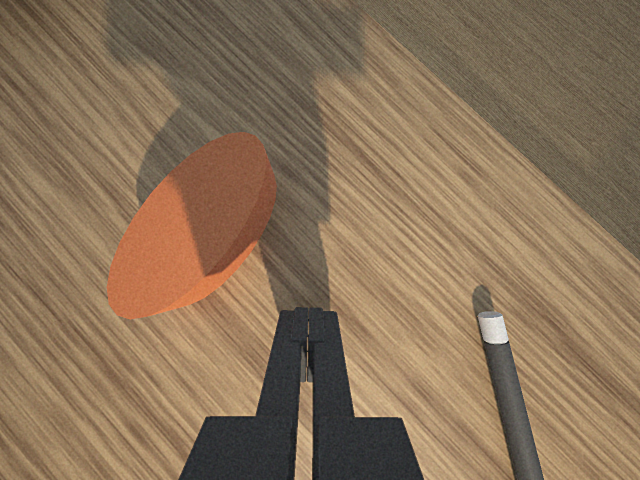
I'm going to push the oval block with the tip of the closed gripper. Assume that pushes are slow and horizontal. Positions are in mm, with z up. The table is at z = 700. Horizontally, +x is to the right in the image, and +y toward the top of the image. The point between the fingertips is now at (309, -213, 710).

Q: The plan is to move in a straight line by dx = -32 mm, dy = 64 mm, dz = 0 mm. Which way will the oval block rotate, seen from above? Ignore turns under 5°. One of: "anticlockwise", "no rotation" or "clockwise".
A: anticlockwise

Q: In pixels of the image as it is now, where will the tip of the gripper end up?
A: (245, 193)

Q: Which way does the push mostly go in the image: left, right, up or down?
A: up

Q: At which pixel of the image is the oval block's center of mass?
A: (207, 227)
